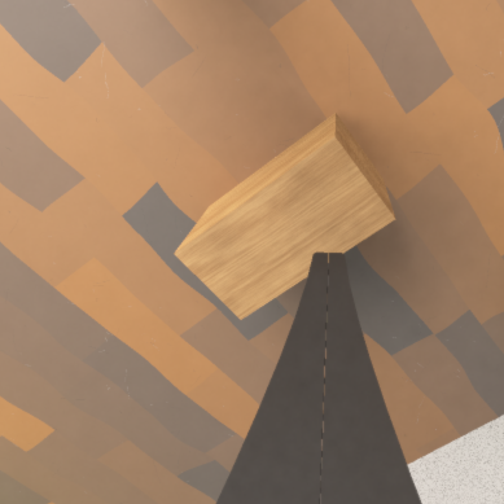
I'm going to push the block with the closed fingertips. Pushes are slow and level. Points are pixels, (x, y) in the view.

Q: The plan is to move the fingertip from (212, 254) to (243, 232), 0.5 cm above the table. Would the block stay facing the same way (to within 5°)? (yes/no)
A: yes
